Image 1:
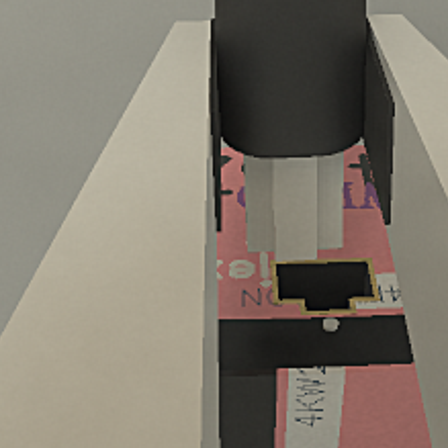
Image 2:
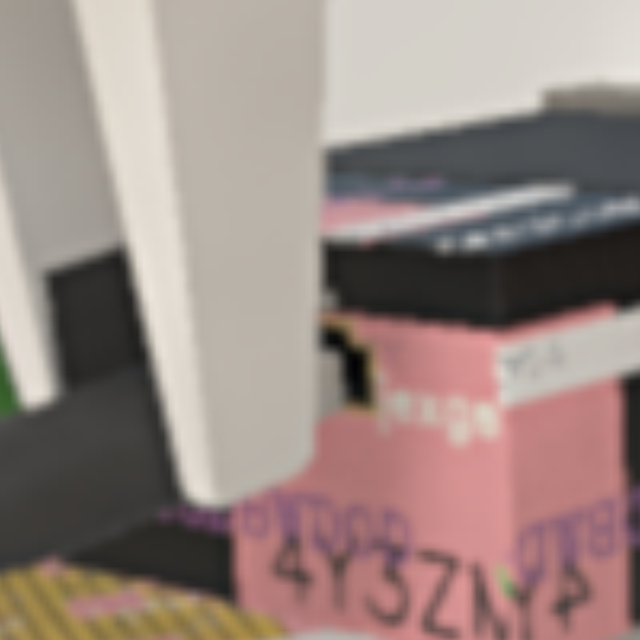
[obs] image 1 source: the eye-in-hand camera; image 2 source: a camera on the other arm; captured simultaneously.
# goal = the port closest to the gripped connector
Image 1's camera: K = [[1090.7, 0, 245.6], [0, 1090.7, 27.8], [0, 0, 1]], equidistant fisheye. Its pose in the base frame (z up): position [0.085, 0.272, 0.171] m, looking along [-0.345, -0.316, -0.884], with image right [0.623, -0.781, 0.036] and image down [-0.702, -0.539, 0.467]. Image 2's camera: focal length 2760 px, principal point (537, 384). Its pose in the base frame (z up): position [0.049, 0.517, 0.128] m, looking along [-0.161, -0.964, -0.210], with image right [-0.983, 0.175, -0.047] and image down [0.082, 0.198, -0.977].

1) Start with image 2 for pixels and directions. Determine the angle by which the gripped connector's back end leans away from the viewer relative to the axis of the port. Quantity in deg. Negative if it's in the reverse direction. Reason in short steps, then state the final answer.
If it were straight, the gripped connector would be seen about 48° from end-on
It's seen about 48° from end-on
Its back end leans 48 - 48 = 0°
So: 0

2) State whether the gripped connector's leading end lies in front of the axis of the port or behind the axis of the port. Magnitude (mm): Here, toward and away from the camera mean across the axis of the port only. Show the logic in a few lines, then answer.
Image 2: leading end at (304, 376), port at (335, 373)
Image 1: leading end at (293, 237), port at (324, 280)
Let g be the gap along the axis, d the offset away from image 2's camera, and s the offset downward in image 2
s ≈ -0.6 mm
In image 2 it looks 3.5 mm out along the axis: 0.74 g + 0.67 d = 3.5
In image 1 it looks -4.2 mm across the axis (right is positive): 0.92 d - 0.4 s = -4.2
Solving: g = 9.1 mm, d = -4.8 mm
So: 4.8 mm in front

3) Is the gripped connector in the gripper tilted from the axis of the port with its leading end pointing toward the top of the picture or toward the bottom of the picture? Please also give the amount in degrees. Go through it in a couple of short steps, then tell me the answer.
Leading end at (304, 376)
30 mm back along its center line: (107, 455)
If it were straight, that would be at (98, 428)
The difference has a component of 28.6 px toward the bottom of the picture
At about 9.49 px/mm, that's 28.6 / 9.49 = 3.0 mm
Its back end leans asin(3.0 / 30) = 6° that way, so its leading end points toward the top of the picture
So: 6 degrees up
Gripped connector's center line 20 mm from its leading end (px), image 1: (291, 93)
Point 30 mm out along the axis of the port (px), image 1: (336, 85)
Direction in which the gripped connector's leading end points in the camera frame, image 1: [0.03, 0.92, 0.38]
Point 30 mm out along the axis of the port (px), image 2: (138, 424)
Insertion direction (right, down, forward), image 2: [0.67, -0.19, 0.72]
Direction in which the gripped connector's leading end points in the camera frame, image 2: [0.63, -0.28, 0.72]
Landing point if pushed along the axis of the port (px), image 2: (362, 361)
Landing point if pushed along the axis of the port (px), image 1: (290, 291)
